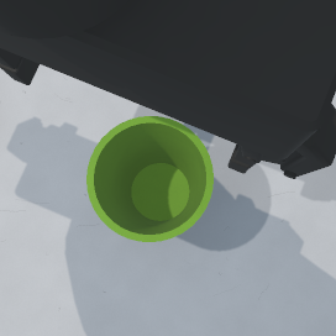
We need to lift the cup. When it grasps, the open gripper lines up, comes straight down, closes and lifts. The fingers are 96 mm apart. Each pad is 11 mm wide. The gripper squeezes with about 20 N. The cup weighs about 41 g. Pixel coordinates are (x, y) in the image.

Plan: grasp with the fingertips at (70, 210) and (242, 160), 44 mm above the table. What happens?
It's held firmly, and lifts cleanly.
